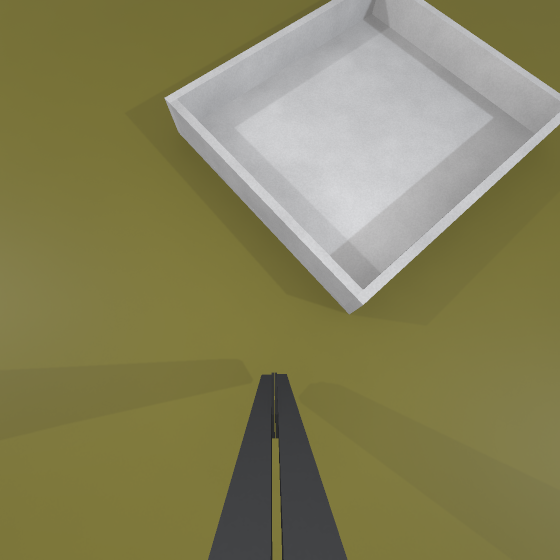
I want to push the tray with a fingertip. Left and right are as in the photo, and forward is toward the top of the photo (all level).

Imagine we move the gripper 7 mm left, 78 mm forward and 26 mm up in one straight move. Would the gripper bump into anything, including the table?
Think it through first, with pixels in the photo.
Path of the gripper's tip: [274, 382] to [255, 153]
Height above the table: 10 mm to 37 mm
Nothing is in the way.
Answer: No
